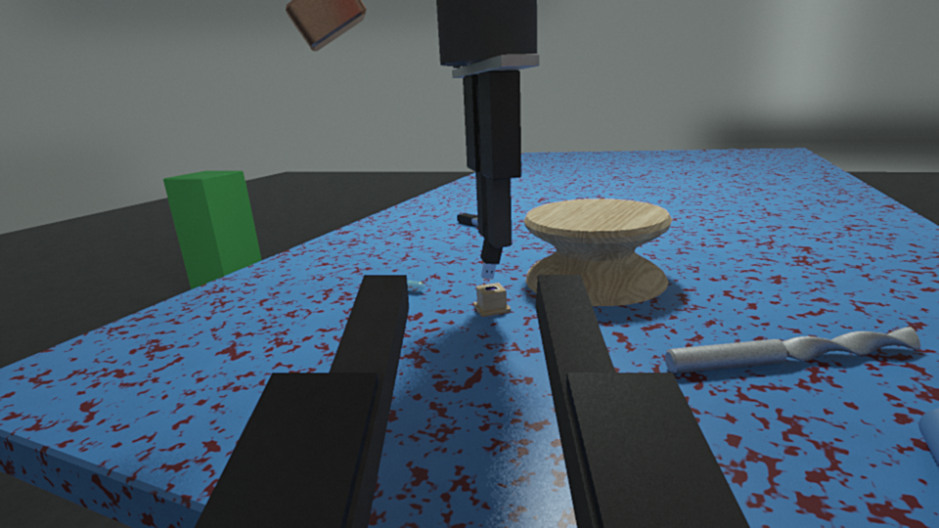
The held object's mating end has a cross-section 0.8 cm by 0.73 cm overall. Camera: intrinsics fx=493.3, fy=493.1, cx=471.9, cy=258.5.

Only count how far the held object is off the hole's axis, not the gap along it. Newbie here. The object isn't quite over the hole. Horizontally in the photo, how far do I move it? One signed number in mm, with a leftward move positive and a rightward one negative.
-3 mm
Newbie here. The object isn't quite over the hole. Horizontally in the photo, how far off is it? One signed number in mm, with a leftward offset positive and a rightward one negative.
+3 mm
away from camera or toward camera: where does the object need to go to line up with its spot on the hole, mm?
toward camera, 3 mm
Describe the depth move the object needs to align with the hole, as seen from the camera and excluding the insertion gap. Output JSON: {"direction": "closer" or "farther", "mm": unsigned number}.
{"direction": "closer", "mm": 3}
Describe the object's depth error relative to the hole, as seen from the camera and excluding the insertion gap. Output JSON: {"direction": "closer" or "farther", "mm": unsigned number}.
{"direction": "farther", "mm": 3}
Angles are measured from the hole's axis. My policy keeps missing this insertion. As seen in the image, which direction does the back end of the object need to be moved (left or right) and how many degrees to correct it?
Left, 13.9 degrees
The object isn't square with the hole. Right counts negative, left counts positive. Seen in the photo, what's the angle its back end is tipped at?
-13.9°
